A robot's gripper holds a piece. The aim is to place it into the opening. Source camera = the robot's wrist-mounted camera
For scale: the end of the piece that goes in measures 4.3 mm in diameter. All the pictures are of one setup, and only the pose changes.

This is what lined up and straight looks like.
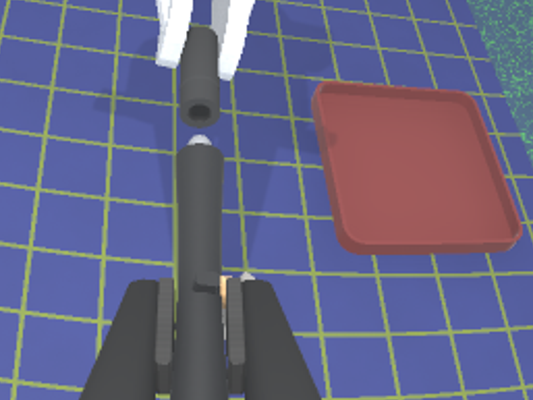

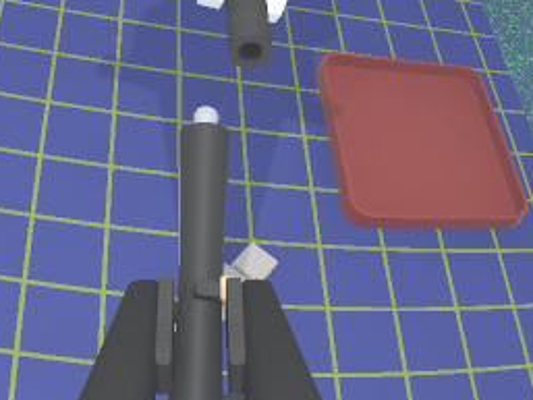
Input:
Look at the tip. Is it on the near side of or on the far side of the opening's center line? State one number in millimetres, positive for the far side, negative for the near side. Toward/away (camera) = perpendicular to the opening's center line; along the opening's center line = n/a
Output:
+5
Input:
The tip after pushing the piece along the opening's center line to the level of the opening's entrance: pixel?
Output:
(205,76)
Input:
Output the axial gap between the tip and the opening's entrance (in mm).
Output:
9

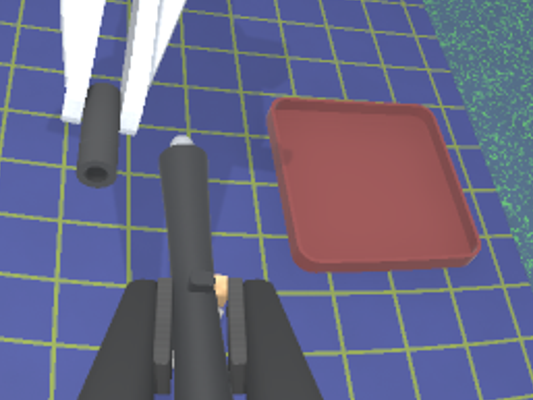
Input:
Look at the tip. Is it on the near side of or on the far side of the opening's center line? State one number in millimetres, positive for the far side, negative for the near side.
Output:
-10
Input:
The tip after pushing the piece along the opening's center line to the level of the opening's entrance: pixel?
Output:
(181,141)
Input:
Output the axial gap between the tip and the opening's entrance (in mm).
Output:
0

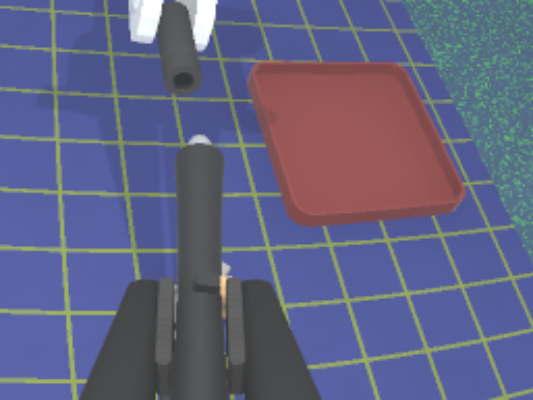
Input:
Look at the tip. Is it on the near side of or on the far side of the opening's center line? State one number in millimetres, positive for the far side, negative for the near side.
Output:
-2
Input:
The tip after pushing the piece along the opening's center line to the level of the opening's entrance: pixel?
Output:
(187,74)
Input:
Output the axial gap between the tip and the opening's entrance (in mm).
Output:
19

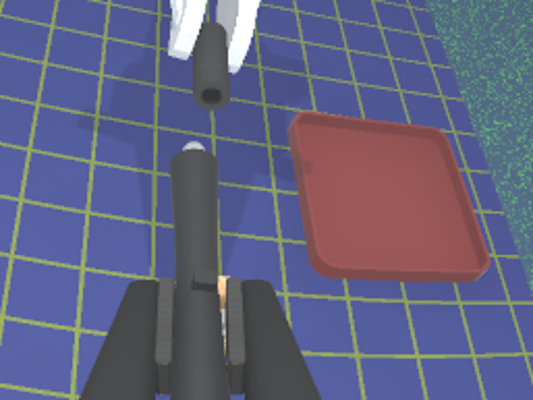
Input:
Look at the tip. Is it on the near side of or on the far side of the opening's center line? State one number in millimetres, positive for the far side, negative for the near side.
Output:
-5
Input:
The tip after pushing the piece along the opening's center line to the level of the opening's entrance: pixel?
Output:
(194,78)
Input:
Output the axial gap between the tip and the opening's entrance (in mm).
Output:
22

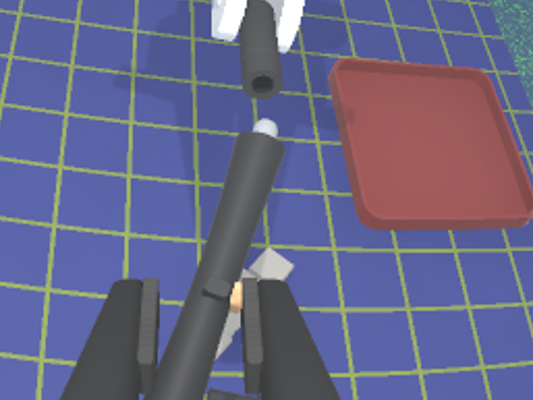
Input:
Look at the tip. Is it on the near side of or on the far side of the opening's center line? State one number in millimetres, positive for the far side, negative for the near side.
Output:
-4
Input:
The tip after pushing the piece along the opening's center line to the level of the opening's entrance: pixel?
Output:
(262,71)
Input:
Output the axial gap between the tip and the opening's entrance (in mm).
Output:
15

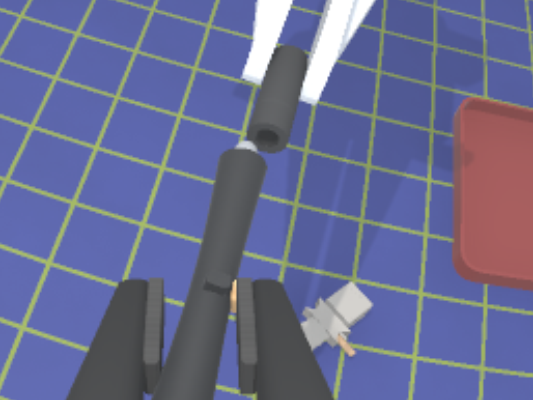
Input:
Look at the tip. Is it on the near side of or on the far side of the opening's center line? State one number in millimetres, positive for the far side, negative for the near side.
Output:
+2
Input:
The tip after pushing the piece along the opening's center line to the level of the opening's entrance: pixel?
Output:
(248,140)
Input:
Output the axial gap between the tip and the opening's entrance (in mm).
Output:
2

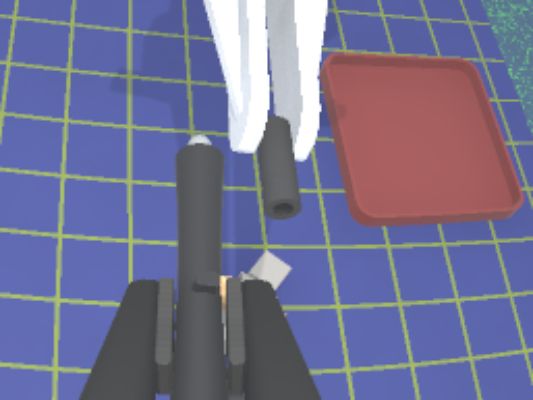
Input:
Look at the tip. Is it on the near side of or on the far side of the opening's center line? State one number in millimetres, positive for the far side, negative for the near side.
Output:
-27
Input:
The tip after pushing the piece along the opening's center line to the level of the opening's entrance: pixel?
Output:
(199,138)
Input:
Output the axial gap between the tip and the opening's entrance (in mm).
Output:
1
